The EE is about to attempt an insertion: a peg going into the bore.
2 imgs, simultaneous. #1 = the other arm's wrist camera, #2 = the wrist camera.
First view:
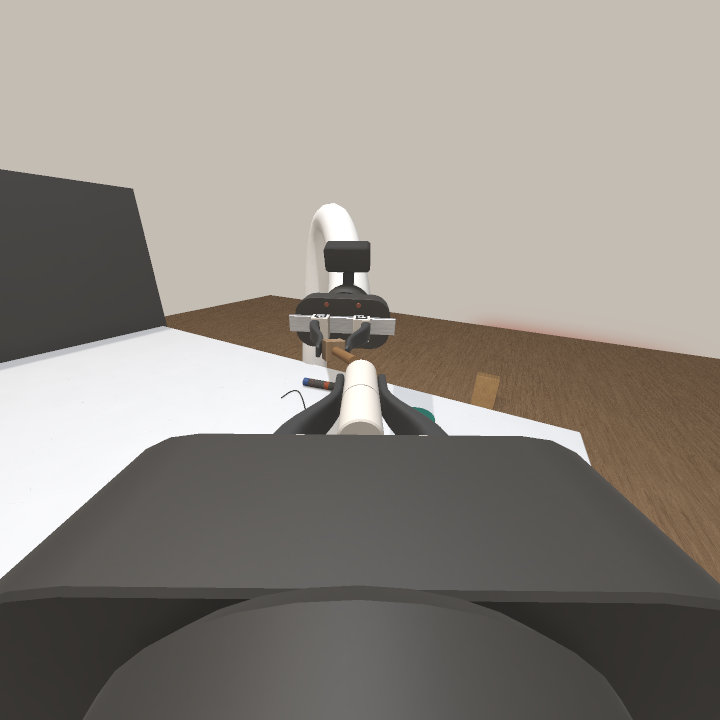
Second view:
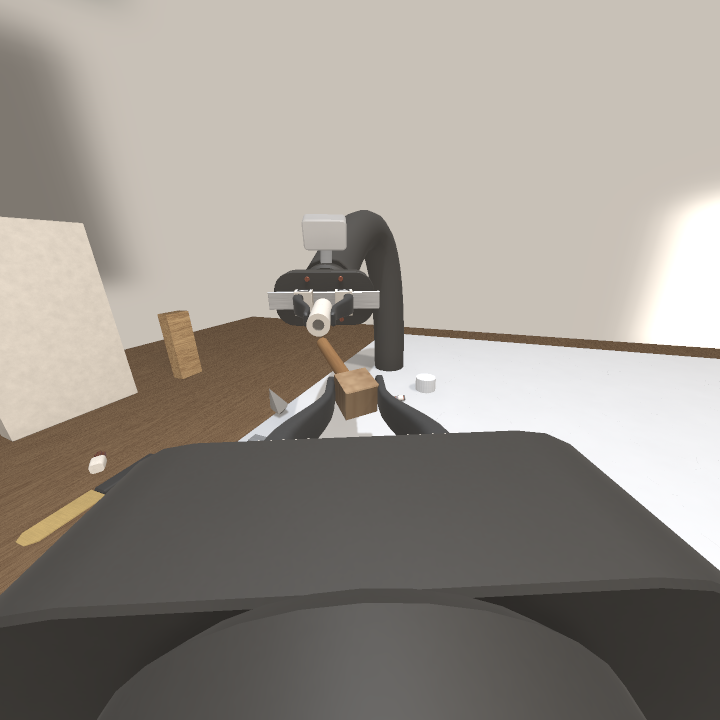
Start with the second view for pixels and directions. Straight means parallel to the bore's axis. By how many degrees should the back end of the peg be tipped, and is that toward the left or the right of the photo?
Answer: 22°, toward the left.
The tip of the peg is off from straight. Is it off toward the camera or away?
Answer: toward
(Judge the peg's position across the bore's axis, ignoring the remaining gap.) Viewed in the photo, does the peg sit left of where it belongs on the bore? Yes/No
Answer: No
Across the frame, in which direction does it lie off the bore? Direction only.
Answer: right
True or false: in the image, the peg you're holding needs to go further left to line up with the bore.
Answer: True
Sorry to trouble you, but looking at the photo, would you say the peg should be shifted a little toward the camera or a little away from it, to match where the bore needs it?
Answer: toward
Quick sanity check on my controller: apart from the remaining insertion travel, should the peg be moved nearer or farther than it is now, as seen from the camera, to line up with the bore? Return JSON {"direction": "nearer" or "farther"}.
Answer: {"direction": "nearer"}
